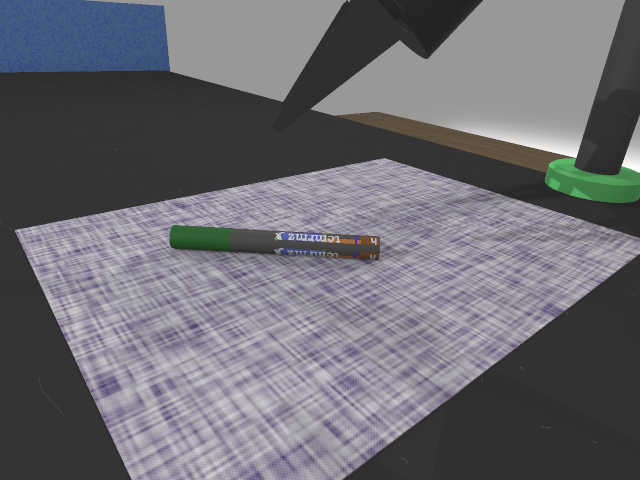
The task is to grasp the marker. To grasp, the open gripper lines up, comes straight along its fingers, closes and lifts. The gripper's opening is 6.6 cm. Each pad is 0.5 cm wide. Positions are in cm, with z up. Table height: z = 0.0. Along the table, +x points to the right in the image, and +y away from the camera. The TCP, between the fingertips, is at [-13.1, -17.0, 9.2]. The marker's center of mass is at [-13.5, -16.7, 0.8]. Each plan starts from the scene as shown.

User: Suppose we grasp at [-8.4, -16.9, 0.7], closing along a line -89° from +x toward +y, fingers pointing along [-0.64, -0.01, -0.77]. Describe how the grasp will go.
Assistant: It's held firmly, and lifts cleanly.

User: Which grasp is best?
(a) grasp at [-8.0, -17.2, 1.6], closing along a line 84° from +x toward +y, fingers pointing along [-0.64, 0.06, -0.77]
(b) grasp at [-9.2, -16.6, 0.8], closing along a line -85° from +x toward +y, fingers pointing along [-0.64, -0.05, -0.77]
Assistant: (b)

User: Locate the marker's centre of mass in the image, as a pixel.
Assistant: [275, 242]

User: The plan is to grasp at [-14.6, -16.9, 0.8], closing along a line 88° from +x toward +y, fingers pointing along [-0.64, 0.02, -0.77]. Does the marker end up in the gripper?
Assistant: Yes.

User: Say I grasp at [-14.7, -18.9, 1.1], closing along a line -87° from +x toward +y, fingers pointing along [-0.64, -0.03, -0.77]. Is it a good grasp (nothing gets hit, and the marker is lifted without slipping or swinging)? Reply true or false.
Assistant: true

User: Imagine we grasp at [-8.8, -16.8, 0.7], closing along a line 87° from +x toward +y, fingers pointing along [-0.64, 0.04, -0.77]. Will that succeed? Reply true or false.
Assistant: true

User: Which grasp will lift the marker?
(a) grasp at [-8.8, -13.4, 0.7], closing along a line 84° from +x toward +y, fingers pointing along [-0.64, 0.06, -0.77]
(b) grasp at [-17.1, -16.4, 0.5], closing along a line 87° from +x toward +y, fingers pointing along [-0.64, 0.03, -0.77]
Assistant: (b)

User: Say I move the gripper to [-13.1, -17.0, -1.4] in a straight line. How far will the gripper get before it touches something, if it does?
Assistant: About 9.2 cm
